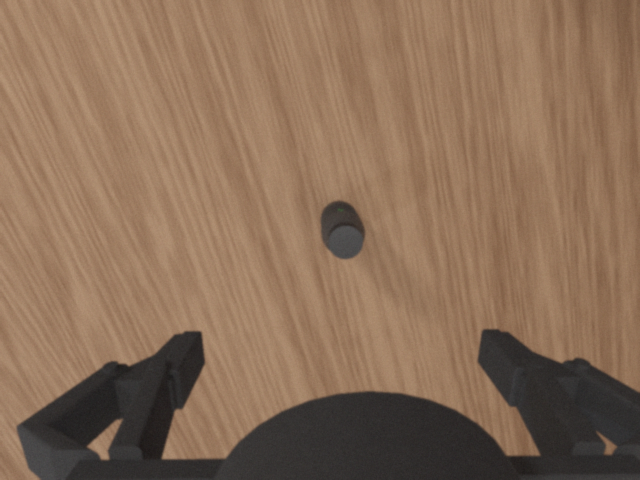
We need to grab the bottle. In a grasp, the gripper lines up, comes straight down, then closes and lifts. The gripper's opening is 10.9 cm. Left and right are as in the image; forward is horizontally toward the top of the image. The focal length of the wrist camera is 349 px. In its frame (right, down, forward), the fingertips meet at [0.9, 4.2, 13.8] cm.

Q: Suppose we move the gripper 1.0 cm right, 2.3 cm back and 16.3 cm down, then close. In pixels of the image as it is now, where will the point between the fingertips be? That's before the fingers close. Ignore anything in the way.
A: [339, 261]

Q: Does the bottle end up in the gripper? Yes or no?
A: No

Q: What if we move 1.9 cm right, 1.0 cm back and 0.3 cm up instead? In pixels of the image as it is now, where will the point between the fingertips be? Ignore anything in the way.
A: [391, 373]

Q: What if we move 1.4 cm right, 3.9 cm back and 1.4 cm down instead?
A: [367, 401]

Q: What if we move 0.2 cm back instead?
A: [341, 351]

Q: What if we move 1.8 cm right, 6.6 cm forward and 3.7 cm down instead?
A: [378, 169]

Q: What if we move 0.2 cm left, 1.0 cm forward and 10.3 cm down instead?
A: [328, 244]

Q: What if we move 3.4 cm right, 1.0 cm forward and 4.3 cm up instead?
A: [480, 403]

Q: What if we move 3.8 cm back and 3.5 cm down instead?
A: [335, 370]

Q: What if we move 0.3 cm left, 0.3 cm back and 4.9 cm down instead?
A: [329, 298]
